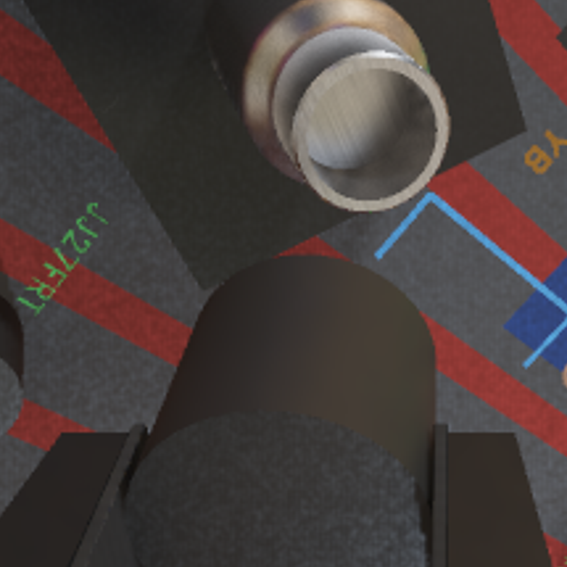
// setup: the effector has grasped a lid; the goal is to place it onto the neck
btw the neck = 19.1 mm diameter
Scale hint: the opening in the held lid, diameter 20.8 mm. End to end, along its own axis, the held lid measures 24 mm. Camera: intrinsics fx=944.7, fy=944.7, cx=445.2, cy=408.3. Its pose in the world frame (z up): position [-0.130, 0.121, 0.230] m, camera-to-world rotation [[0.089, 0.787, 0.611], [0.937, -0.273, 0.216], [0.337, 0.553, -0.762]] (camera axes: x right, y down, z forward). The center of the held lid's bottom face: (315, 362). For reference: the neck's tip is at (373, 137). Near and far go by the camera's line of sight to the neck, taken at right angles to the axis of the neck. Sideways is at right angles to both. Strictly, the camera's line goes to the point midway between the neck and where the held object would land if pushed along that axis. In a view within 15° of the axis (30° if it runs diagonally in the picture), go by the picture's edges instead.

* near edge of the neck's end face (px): (334, 65)
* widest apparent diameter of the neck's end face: 166 px
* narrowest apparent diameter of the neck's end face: 153 px
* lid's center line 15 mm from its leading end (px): (296, 457)
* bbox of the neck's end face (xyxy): [292, 52, 450, 213]
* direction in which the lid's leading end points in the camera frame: [0.00, -0.59, 0.81]
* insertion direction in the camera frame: [-0.34, -0.55, 0.76]
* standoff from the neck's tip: 25.3 mm
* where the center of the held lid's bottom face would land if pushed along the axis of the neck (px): (266, 253)
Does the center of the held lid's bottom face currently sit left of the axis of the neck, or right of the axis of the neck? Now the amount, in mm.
17.9 mm left
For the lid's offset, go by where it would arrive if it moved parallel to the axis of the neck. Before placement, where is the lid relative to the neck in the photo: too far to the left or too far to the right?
It's too far to the left.
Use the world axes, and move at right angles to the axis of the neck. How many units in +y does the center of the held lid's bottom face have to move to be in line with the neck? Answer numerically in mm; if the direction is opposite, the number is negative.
15.1
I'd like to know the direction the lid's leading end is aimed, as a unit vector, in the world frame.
[0.03, 0.34, -0.94]
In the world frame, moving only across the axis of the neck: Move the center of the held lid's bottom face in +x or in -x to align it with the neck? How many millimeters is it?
11.2 mm -x
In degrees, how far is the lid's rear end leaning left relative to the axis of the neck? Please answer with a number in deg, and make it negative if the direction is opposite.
18
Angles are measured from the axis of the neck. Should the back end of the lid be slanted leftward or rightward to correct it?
It should be slanted rightward.
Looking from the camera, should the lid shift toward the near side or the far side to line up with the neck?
Near side
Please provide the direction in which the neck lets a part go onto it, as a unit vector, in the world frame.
[0.00, 0.00, -1.00]
